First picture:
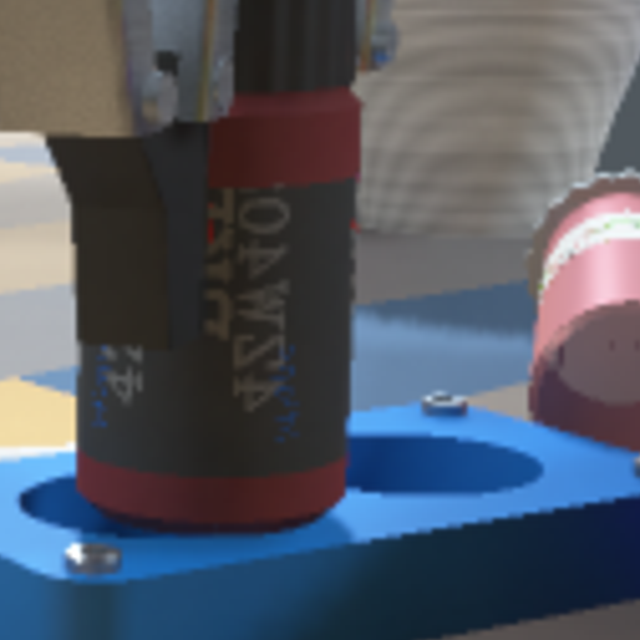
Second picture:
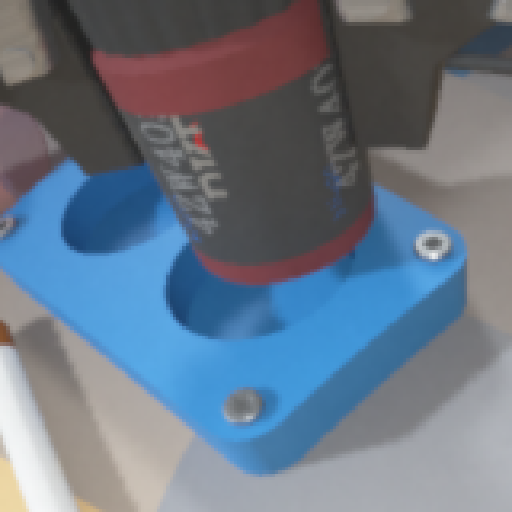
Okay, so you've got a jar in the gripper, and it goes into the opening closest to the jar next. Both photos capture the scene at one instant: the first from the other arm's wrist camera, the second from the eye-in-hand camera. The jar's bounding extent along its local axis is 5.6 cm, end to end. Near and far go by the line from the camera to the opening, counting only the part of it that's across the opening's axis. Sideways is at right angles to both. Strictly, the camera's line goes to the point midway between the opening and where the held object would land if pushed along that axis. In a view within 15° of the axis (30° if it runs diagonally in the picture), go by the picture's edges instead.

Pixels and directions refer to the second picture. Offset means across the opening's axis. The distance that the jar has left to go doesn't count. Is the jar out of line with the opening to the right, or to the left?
right
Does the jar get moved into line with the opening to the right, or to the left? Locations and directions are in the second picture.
left
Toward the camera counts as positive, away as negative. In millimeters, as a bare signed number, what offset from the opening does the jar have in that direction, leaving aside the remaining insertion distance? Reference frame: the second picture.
-5
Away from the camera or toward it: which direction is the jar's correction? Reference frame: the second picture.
Toward the camera.
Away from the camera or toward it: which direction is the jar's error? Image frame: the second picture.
Away from the camera.
